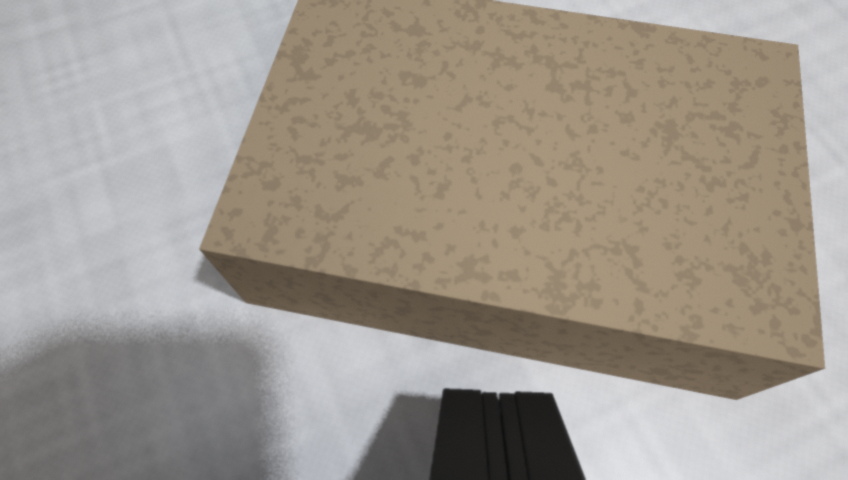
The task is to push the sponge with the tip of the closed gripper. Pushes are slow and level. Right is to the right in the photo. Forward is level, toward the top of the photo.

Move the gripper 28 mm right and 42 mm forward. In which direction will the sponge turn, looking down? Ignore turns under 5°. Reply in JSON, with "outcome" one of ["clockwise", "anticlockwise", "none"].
{"outcome": "anticlockwise"}
